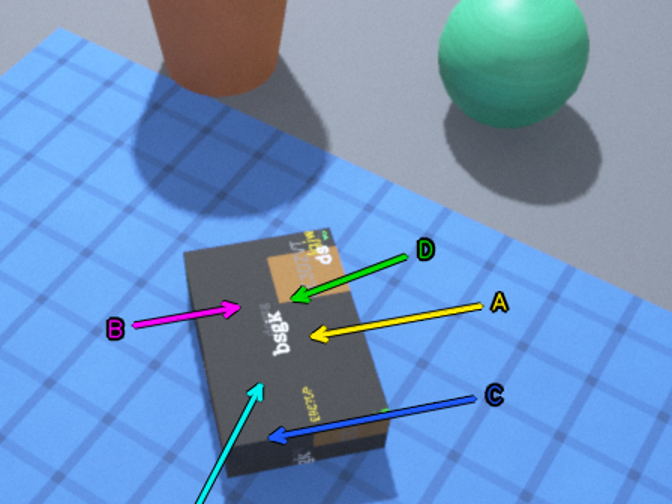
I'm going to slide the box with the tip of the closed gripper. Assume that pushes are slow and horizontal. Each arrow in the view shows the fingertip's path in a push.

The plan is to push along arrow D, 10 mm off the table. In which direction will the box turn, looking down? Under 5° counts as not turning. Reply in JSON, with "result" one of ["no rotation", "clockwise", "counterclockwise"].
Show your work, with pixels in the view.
The push goes from (404, 256) to (294, 298).
In the view, it goes mostly left.
The center of mass is at (281, 347).
The push's line passes above the center of mass.
Pushing left, above the center of mass, turns it counterclockwise.
Answer: {"result": "counterclockwise"}
